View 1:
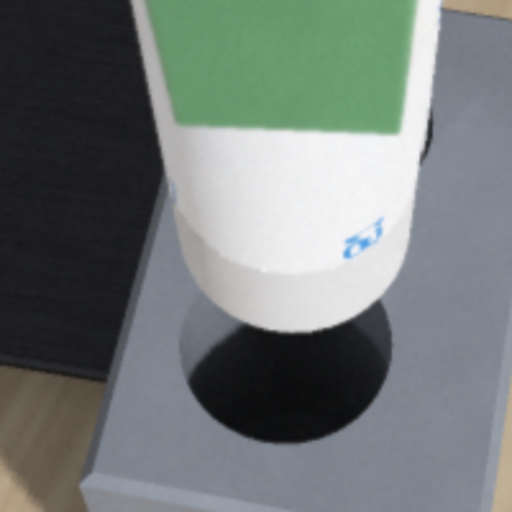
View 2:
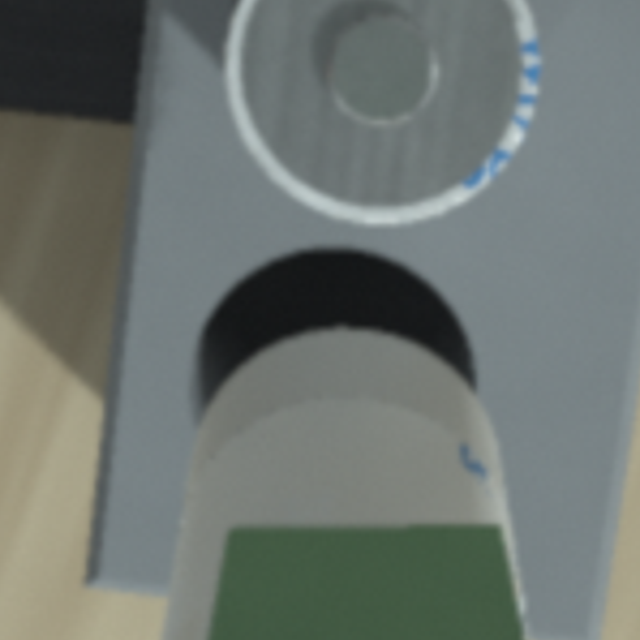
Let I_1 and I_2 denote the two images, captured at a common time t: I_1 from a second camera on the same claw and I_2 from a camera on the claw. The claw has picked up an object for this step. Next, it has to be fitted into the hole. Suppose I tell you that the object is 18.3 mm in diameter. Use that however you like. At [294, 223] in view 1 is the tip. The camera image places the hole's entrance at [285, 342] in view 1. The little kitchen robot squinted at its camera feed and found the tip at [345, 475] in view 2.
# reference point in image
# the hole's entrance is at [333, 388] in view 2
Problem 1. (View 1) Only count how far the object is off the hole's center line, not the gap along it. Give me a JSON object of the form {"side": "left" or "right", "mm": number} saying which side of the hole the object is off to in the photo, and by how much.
{"side": "right", "mm": 1}
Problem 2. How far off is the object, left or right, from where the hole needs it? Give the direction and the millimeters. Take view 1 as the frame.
1 mm right
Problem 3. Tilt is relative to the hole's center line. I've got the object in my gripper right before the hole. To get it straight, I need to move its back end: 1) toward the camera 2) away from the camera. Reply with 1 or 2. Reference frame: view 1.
2
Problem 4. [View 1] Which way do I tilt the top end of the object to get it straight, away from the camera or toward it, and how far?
Away from the camera, 5 degrees
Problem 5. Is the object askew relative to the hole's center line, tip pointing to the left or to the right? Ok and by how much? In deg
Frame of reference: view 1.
0°
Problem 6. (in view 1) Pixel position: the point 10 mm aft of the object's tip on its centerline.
[292, 172]
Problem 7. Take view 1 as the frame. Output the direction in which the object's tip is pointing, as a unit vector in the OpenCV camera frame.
[0.02, 0.42, 0.91]
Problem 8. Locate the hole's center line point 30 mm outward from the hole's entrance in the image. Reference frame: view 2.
[328, 501]
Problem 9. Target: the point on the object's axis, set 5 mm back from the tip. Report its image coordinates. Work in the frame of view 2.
[345, 504]
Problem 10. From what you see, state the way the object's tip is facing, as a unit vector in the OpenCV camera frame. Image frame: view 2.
[-0.01, -0.31, 0.95]
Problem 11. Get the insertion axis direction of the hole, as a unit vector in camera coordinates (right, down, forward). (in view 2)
[-0.01, -0.23, 0.97]
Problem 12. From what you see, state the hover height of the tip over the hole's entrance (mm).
24
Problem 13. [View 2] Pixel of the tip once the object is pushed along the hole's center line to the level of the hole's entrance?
[347, 388]
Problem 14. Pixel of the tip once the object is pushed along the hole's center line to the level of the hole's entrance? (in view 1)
[296, 343]
